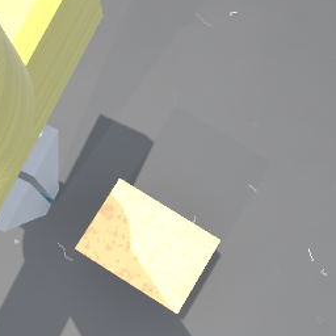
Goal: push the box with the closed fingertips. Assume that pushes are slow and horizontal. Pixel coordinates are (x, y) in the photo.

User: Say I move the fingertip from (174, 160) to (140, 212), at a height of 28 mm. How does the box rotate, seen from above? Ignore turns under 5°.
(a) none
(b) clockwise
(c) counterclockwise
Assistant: c
